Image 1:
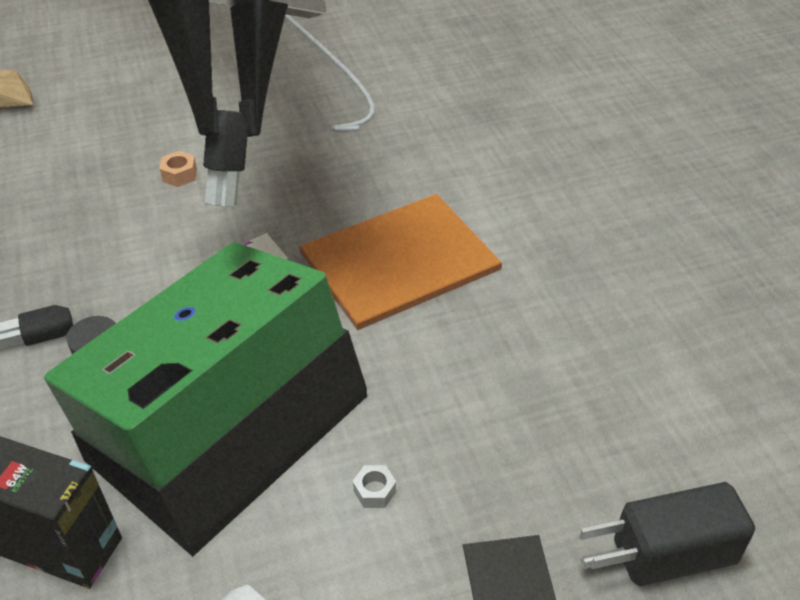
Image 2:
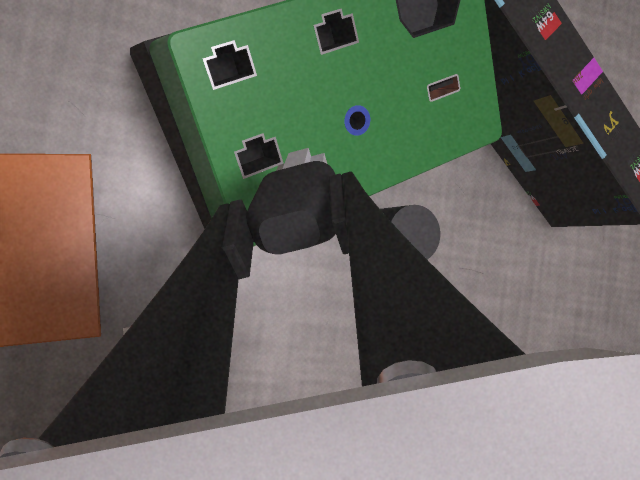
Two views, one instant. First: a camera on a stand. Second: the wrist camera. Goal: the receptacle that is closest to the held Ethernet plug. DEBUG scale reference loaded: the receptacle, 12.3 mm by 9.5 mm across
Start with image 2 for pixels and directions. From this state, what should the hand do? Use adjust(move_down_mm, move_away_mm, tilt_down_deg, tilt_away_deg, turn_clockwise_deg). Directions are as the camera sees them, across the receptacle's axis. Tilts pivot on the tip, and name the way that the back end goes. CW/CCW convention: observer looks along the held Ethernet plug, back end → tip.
adjust(0.6, 0.4, -17, 24, 1)
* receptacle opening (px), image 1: [245, 269]
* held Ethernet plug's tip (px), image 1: [220, 204]
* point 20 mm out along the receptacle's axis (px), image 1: [230, 232]
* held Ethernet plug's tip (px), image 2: [305, 171]
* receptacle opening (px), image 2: [259, 157]
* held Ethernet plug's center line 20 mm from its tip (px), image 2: [298, 198]
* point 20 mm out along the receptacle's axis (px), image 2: [284, 166]
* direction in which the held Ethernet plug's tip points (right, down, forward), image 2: [0.05, -0.40, 0.92]
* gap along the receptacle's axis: 34.4 mm
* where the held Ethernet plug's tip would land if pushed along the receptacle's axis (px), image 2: [258, 155]
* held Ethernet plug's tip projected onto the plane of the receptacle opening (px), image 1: [246, 270]
